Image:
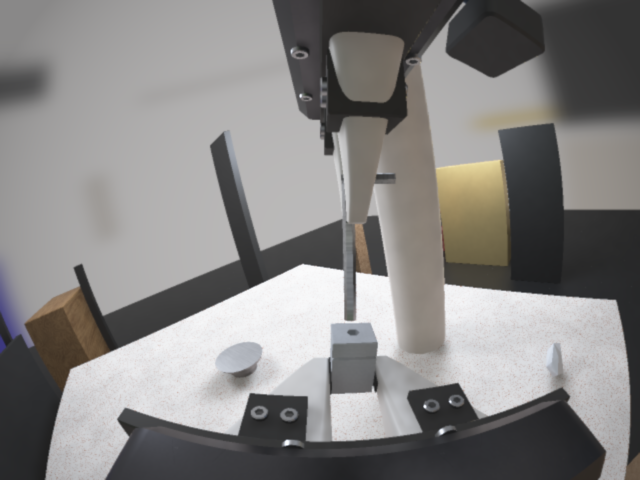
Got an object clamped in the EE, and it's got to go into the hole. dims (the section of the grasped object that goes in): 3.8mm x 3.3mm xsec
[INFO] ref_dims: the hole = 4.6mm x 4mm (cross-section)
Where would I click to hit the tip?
(350, 320)
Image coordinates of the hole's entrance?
(353, 332)
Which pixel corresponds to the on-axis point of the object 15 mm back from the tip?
(349, 270)
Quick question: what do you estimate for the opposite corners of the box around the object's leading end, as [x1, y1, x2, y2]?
[344, 319, 356, 321]
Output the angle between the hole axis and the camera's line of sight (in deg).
59
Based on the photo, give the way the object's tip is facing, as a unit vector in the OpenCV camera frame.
[0.01, 0.99, -0.15]
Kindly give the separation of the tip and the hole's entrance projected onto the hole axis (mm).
9.6
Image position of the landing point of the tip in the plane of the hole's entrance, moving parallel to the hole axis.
(348, 346)
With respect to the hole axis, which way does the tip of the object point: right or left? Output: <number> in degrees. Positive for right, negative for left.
3
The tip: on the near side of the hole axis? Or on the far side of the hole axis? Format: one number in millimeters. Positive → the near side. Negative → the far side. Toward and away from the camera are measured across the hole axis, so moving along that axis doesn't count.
9.0
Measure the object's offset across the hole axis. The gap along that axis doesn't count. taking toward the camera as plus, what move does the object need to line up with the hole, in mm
-9.0 mm
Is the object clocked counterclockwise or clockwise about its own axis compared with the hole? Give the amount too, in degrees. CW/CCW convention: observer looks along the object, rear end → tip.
Can't tell exactly from this view: probably between 17 degrees clockwise and 20 degrees counterclockwise. I'd look again from closer, or from another side.
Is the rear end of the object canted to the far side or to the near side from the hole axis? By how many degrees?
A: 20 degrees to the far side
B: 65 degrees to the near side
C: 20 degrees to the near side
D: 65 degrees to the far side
A
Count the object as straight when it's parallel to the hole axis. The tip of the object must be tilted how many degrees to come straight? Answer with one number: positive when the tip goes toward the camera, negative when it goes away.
-20°
